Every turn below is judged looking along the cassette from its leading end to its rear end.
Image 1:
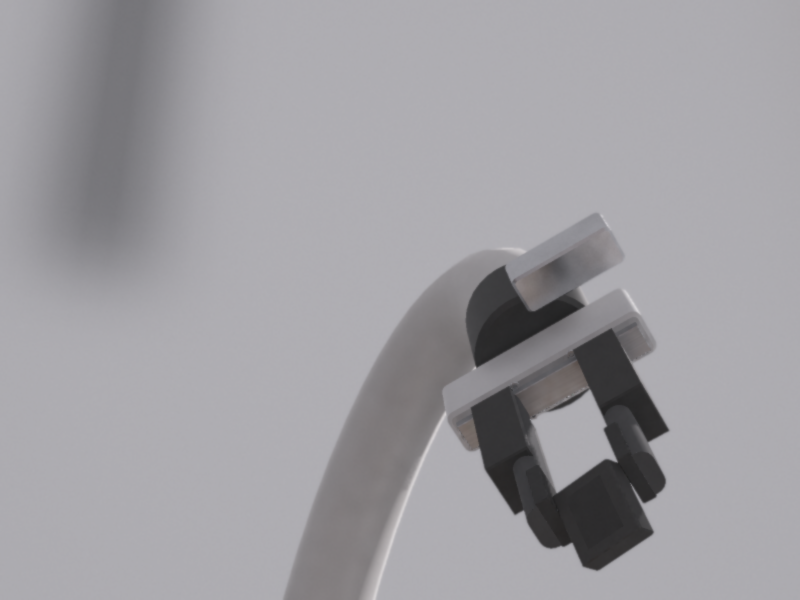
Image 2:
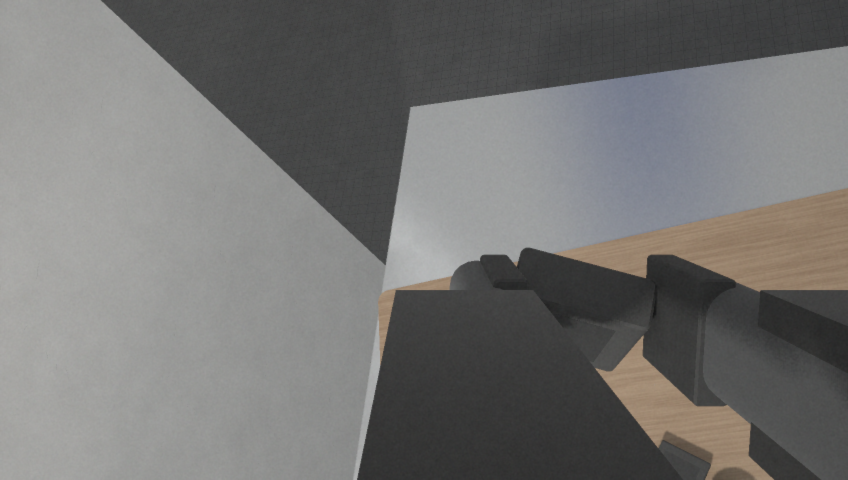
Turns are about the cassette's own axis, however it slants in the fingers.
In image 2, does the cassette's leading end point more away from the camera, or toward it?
Away
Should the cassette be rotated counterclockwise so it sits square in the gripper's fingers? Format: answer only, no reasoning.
No
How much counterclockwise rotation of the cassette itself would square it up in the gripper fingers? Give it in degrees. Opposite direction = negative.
-18
